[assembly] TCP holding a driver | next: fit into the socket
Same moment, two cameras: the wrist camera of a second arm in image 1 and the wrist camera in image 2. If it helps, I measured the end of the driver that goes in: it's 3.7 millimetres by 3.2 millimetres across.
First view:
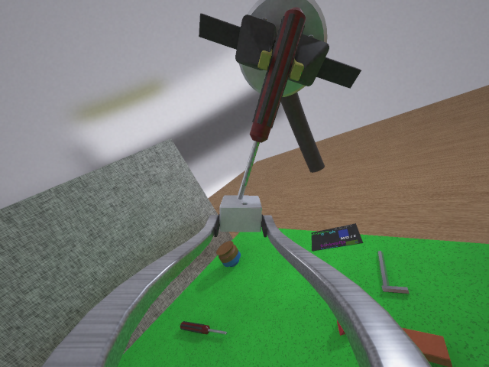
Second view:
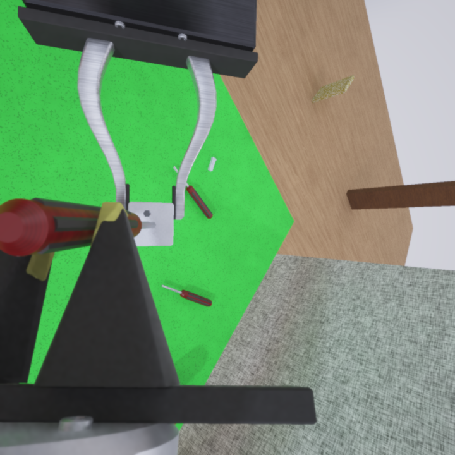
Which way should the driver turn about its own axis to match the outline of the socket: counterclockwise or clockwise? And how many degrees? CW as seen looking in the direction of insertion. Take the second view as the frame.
Unclear from this view: somewhere between 29° clockwise and 8° counterclockwise. I'd look again from closer, or from another side.

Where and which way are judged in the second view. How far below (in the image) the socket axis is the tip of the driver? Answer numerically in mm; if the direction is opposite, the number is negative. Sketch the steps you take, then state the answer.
Leading end at (153, 224), socket at (147, 213)
Gap along the axis ≈ 1.3 mm
Pushed straight in, it lands at (153, 224)
Its miss has a component of 11.3 px down in the image
Scale that way ≈ 1.7 px/mm
Offset = 11.3 / 1.7 = 6.6 mm
So: 6.6

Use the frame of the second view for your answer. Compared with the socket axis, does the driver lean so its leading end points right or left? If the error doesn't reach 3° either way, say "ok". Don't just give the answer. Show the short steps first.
Leading end at (153, 224)
50 mm back along its center line: (121, 225)
If it were straight, that would be at (156, 230)
The difference has a component of 34.9 px left
At about 2.58 px/mm, that's 34.9 / 2.58 = 13.5 mm
Its rear end leans asin(13.5 / 50) = 16° that way, so its leading end points right
So: Right

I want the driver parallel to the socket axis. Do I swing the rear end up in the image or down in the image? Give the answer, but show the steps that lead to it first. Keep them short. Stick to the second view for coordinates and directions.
Leading end at (153, 224)
50 mm back along its center line: (121, 225)
If it were straight, that would be at (156, 230)
The difference has a component of 5.8 px up in the image
At about 2.46 px/mm, that's 5.8 / 2.46 = 2.4 mm
Its rear end leans asin(2.4 / 50) = 3° that way, so its leading end points down in the image
So: Down
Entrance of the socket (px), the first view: (244, 203)
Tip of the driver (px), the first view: (239, 198)
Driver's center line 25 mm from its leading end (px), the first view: (250, 162)
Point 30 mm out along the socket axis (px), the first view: (245, 155)
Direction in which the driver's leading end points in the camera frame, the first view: [-0.28, 0.93, 0.24]
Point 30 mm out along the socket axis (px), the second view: (147, 214)
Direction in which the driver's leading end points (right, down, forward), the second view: [-0.01, 0.00, 1.00]
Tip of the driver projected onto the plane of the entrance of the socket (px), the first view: (239, 200)
